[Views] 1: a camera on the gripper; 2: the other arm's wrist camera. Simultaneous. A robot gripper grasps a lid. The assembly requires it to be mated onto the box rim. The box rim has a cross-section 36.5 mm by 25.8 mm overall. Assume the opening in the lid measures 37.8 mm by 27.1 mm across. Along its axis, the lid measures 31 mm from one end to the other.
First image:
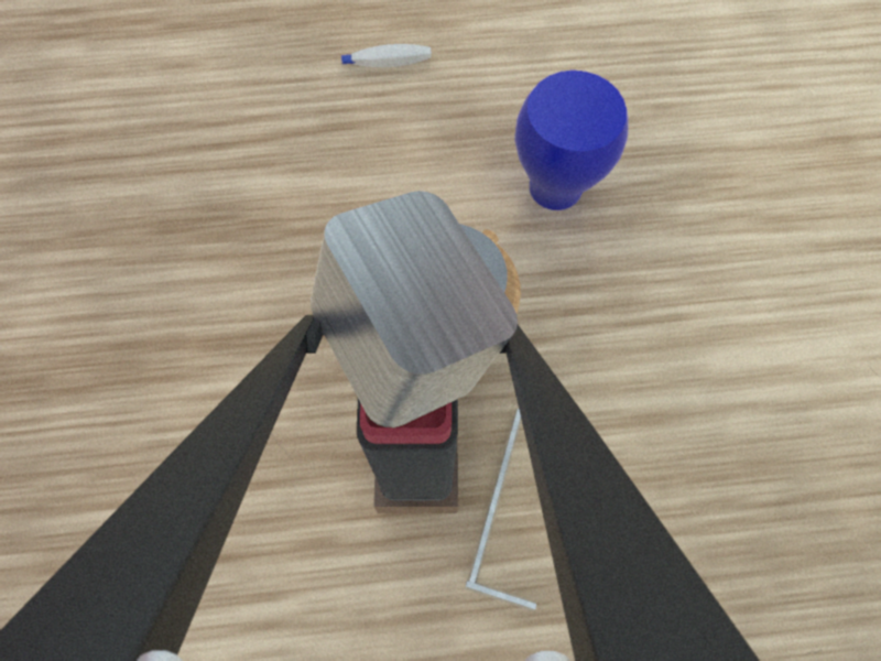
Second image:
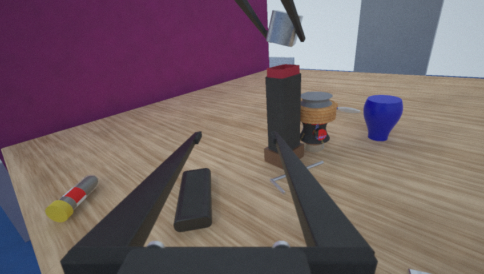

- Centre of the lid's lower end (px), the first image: (393, 340)
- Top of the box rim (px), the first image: (406, 373)
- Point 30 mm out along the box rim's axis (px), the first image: (401, 336)
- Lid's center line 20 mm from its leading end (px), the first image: (410, 301)
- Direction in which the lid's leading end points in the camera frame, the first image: [-0.25, 0.47, 0.85]
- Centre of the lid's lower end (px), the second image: (281, 42)
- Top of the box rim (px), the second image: (283, 66)
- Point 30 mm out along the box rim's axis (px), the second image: (282, 40)
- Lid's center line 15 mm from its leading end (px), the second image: (284, 28)
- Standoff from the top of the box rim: 28.0 mm
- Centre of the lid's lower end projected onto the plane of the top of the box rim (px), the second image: (281, 66)
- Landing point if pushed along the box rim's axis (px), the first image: (398, 374)
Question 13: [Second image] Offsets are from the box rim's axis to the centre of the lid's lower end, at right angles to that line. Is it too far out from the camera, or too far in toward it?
Too far out from the camera, 1.3 mm.
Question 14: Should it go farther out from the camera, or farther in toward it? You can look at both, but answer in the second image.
Farther in toward the camera, 1.3 mm.
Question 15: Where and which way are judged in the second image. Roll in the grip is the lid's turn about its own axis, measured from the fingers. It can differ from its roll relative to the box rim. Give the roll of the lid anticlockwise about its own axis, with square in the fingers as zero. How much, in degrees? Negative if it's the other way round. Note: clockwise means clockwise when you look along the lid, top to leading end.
31
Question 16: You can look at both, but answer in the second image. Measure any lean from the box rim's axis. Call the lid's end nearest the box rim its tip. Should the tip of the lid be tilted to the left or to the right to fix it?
The tip should be tilted to the right.
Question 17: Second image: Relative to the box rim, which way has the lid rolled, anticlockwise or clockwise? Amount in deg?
Anticlockwise, 30 deg
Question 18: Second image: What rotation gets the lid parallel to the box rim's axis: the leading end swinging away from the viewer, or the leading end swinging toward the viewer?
Toward
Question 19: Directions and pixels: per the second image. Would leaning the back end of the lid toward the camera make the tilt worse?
Yes
